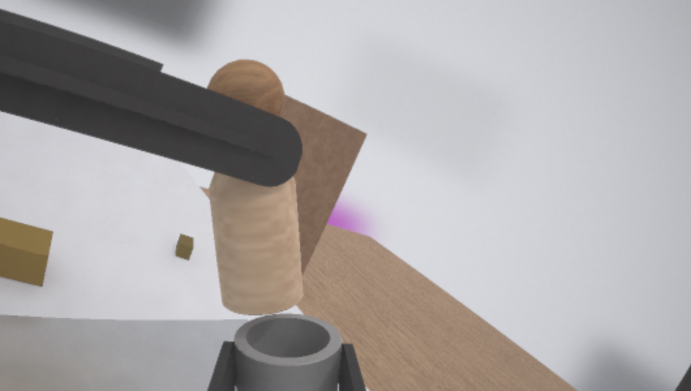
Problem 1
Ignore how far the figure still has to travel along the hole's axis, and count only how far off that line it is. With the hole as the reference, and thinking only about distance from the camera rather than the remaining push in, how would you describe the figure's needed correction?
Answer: Closer to the camera

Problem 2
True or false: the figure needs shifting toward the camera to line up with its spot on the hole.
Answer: True

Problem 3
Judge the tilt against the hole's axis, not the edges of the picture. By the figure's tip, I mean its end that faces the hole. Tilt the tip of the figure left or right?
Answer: Left

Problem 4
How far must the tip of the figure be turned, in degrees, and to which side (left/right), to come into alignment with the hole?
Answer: 5 degrees, left

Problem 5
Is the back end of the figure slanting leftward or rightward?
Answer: It slants leftward.

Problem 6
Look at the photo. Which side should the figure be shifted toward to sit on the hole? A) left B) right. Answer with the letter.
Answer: B

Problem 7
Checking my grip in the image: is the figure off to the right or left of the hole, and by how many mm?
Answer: Left, 8.3 mm
